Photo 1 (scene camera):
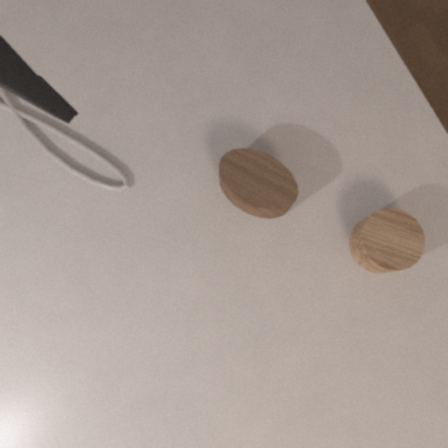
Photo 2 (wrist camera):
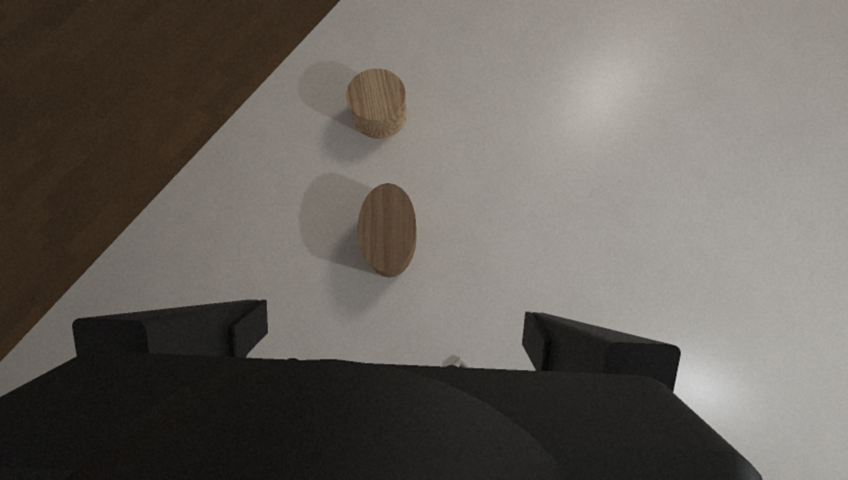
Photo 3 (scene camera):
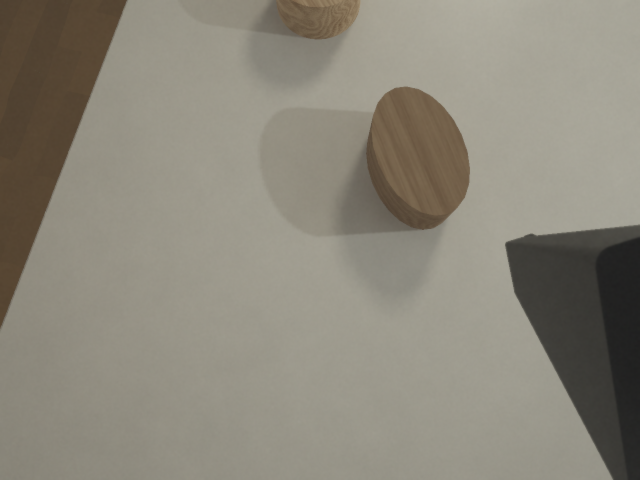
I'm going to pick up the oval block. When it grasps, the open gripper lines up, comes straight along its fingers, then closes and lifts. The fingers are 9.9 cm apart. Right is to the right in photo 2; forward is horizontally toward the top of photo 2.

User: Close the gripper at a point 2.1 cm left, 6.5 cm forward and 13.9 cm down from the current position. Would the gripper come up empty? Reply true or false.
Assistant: true
